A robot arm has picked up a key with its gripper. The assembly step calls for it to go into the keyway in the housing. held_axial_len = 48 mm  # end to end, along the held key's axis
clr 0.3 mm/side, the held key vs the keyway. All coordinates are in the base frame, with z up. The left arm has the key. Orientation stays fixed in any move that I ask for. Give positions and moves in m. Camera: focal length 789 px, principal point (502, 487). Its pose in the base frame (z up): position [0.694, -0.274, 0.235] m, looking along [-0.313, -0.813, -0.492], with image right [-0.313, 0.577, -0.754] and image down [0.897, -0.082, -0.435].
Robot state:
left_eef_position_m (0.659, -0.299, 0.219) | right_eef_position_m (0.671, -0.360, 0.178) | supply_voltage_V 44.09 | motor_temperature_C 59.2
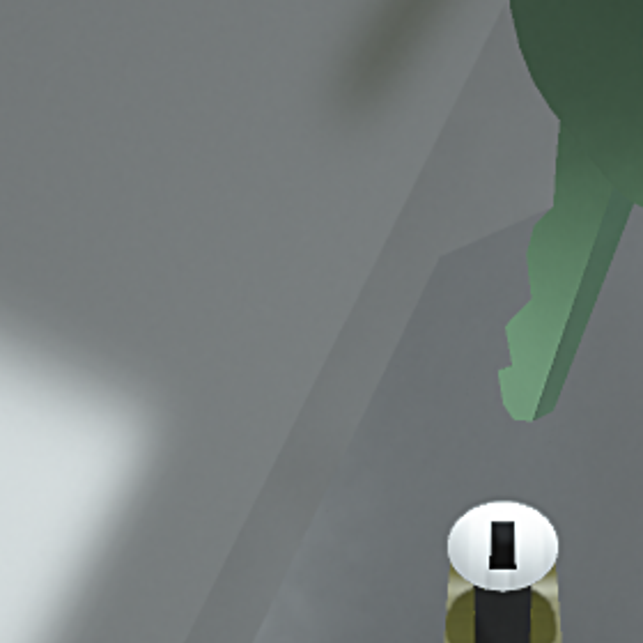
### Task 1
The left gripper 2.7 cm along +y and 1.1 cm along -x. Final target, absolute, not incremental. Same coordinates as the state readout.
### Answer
(0.648, -0.272, 0.219)
